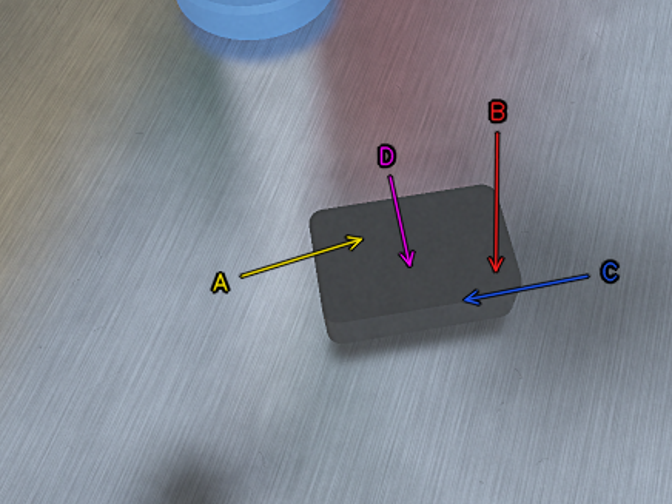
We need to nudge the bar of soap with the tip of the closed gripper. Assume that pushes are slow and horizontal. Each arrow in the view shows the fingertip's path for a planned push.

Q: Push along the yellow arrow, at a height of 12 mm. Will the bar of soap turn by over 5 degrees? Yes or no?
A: Yes
